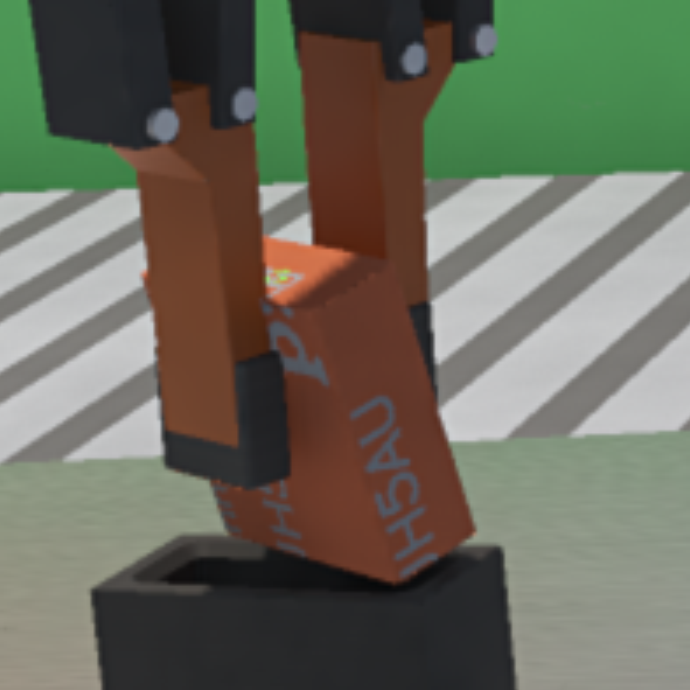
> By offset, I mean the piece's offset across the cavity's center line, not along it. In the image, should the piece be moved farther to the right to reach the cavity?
No

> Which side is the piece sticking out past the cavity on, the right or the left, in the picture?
right

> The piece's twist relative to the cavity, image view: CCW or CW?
CW

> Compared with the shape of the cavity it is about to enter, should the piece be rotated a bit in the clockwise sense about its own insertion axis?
No

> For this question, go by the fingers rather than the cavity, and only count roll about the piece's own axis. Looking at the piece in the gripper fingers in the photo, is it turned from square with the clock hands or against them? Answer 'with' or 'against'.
with

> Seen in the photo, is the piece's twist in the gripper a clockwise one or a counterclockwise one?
It's a clockwise twist.

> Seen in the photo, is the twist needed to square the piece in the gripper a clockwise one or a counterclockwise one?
It's a counterclockwise twist.

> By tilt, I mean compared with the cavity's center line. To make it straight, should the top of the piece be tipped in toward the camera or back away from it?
It should be tipped 9 degrees back away from the camera.

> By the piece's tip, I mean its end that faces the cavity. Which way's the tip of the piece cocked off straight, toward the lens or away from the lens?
Away

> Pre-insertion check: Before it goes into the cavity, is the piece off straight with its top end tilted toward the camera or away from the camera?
Its top end is tilted 9° toward the camera.

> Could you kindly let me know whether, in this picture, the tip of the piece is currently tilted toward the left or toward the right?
The tip is tilted toward the right.

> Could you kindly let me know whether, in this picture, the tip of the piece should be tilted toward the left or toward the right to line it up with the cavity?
The tip should be tilted toward the left.
